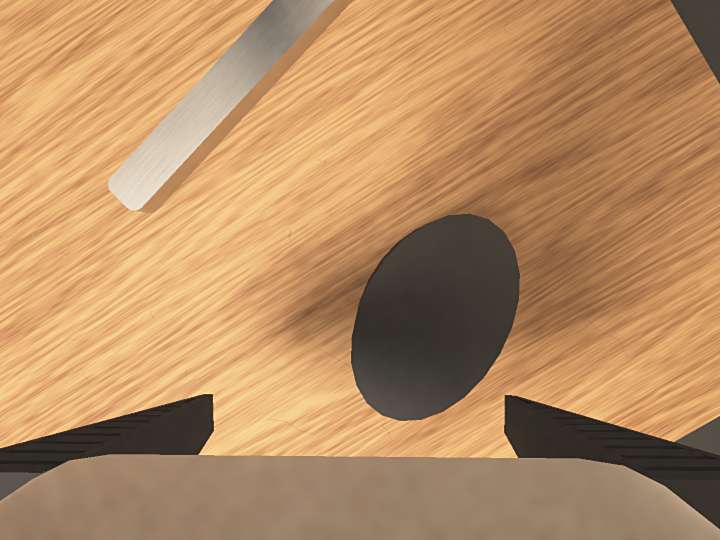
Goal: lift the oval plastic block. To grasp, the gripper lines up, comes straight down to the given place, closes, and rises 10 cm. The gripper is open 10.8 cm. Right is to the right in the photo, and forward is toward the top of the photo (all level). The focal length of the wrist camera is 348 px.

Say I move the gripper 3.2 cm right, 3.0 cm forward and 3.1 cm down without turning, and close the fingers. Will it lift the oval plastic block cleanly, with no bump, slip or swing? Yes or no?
Yes
